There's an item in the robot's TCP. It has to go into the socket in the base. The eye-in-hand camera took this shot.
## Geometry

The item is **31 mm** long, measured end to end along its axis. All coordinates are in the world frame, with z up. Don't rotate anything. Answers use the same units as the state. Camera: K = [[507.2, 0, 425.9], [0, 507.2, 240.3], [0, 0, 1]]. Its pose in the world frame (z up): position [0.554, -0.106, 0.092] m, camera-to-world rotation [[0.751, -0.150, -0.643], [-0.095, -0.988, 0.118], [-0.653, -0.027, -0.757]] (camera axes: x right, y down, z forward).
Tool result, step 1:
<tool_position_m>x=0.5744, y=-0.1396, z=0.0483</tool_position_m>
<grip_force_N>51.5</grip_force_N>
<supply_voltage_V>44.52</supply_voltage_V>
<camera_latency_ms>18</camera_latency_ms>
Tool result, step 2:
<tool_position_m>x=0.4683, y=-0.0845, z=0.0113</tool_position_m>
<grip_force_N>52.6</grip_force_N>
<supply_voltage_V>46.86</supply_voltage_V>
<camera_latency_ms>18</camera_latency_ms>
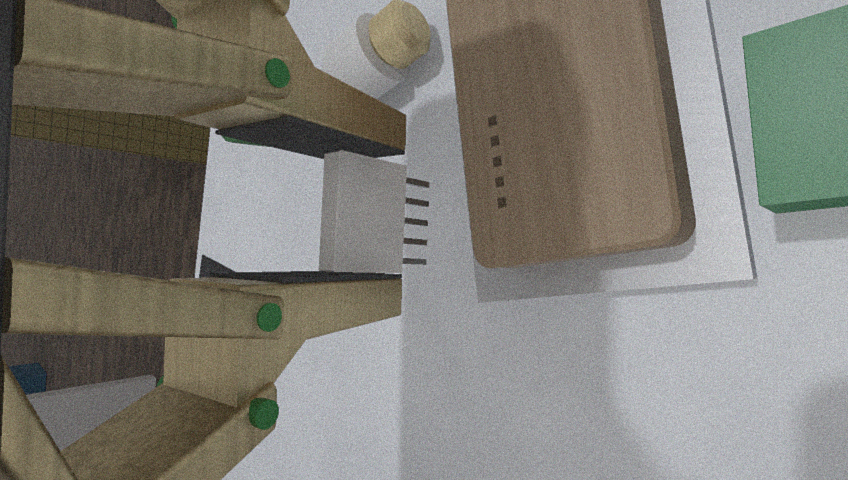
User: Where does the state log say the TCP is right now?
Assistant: x=0.4683, y=-0.0845, z=0.0113
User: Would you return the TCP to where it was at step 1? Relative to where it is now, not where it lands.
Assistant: x=0.1061, y=-0.0551, z=0.0370
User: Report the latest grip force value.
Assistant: 52.6 N
